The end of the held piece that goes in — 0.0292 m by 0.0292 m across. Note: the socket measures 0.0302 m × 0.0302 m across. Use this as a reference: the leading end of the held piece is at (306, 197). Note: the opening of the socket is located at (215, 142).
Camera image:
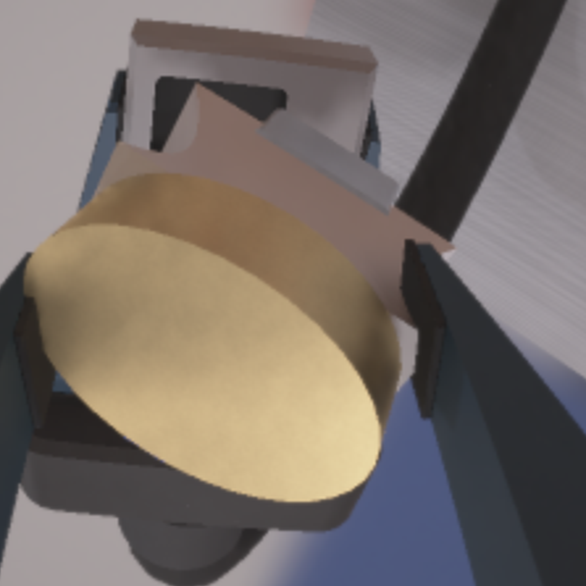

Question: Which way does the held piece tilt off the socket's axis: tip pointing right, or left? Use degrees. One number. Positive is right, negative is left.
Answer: 19

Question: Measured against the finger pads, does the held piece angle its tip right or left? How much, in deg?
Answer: 19° right

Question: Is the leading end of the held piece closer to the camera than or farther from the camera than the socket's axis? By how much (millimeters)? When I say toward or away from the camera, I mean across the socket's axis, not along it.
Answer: 2.8 mm farther

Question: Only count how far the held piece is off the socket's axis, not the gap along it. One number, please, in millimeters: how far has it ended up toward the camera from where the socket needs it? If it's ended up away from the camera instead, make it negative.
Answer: -2.8 mm

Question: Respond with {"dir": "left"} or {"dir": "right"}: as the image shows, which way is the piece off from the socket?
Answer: {"dir": "right"}

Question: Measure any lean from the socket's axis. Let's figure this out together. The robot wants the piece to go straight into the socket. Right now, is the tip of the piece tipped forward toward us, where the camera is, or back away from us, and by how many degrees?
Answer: Back away from us, 4 degrees.

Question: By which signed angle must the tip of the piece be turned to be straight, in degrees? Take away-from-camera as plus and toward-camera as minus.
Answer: -4°

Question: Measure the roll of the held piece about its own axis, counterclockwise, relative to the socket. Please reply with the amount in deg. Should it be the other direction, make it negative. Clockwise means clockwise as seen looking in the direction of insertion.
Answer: -20

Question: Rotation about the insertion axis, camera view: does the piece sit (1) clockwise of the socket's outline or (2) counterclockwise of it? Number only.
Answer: 1

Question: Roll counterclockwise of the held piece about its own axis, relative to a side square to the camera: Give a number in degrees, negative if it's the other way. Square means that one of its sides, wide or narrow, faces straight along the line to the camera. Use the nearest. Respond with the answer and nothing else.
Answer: 0

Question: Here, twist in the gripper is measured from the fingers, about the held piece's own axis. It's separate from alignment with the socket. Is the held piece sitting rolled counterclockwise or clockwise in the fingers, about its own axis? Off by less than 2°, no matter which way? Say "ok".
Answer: clockwise
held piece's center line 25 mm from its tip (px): (272, 251)
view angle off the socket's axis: 23°
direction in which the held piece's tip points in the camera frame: [0.32, -0.46, 0.83]
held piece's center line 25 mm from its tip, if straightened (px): (318, 260)
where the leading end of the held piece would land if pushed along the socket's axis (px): (296, 146)
